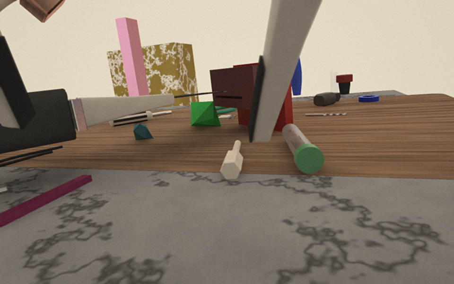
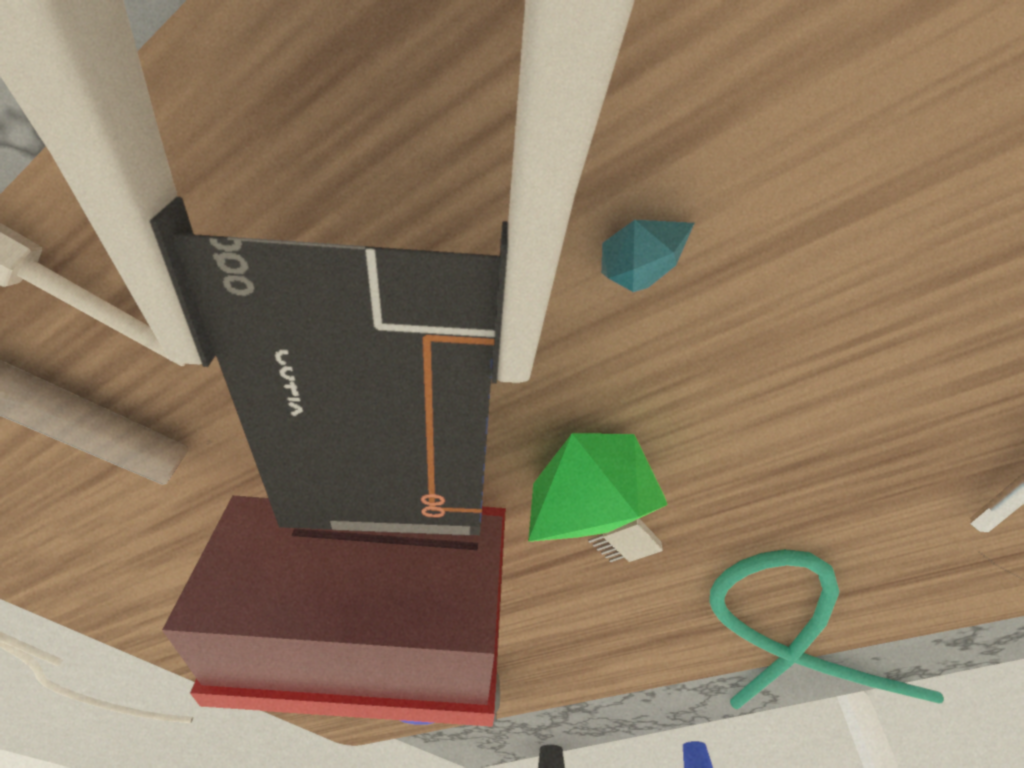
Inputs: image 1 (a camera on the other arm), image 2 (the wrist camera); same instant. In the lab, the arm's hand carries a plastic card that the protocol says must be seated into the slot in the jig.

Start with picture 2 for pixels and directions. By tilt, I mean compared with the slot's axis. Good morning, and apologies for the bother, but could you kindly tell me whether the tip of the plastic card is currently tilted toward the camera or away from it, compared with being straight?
Away
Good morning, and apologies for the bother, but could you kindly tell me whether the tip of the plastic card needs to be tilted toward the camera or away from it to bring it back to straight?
Toward
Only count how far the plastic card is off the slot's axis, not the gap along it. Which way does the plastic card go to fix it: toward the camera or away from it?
Away from the camera, 7.7 mm.
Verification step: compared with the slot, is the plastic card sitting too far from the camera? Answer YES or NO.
NO
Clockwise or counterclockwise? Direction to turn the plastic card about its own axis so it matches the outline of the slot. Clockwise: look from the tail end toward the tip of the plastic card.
Clockwise
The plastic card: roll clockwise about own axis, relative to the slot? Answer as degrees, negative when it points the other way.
-3
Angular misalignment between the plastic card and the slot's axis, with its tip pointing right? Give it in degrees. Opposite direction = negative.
+1
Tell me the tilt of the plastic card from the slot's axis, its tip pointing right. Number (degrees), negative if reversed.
+1
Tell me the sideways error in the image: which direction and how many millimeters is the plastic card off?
Left, 1.0 mm
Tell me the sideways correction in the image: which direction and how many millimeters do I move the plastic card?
Right, 1.0 mm
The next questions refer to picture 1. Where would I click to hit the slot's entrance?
(227, 97)
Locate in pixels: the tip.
(214, 92)
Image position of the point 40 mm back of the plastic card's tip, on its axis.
(180, 96)
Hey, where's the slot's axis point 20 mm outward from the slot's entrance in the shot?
(212, 99)
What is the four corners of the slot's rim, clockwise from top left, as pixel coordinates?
(215, 95), (241, 96), (242, 99), (215, 97)
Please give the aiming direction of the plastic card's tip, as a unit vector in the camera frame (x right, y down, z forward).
[0.84, -0.19, 0.50]
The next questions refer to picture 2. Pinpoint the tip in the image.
(380, 530)
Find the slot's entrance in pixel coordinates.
(385, 539)
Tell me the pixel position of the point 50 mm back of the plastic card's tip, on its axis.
(361, 399)
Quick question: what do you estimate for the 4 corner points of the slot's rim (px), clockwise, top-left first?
(294, 528), (478, 542), (477, 550), (291, 536)
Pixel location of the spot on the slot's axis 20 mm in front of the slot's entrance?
(380, 498)
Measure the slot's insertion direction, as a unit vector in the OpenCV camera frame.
[-0.08, 0.75, 0.65]
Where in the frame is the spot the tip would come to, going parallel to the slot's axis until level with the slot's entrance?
(385, 562)
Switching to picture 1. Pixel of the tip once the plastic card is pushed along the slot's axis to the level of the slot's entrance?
(226, 90)
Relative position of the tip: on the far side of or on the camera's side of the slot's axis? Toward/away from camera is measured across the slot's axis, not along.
Far side
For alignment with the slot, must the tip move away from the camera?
No
